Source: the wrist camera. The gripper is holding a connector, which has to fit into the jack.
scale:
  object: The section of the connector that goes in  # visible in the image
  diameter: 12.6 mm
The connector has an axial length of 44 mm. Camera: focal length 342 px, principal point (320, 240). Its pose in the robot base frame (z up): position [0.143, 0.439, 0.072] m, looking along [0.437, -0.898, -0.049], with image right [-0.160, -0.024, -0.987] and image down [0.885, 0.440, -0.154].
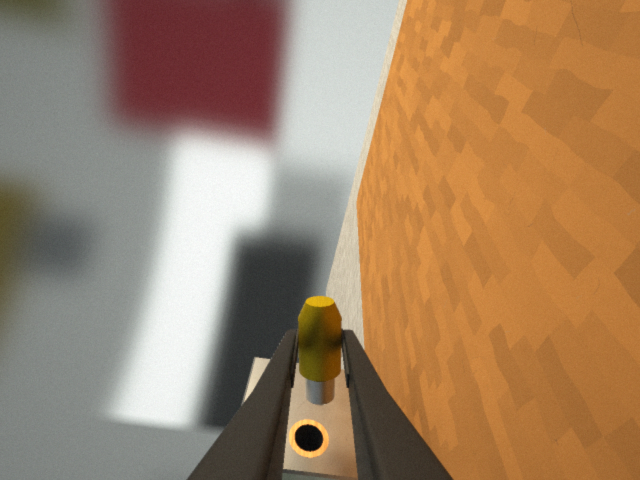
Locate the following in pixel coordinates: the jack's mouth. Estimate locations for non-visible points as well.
(308, 437)
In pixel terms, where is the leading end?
(320, 398)
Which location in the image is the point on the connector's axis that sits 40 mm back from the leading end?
(320, 310)
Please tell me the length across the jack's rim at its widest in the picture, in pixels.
30 px
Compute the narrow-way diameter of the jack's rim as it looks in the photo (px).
27 px
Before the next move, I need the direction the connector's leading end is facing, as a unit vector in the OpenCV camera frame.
[0.00, 0.98, 0.20]
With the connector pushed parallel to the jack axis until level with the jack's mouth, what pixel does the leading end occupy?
(312, 433)
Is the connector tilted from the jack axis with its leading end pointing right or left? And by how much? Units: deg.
Right, 11 degrees
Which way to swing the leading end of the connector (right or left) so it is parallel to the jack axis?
Left
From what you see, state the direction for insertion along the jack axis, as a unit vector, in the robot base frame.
[1.00, 0.04, 0.00]
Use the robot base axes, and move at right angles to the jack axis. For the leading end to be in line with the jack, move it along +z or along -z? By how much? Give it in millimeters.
+z, 1.4 mm
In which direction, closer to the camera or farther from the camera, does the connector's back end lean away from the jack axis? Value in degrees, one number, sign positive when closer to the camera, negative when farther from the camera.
-11
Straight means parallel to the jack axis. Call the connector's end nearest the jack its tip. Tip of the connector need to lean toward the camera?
No
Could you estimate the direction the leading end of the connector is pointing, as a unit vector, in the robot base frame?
[0.95, 0.25, -0.16]
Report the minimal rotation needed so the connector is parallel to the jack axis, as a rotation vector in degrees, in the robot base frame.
[0, -9, -12]
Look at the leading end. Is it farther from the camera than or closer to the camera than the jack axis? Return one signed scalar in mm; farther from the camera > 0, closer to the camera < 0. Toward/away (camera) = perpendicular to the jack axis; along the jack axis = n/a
+2.4
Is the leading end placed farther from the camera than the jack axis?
Yes
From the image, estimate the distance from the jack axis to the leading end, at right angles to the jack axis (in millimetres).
2.6 mm
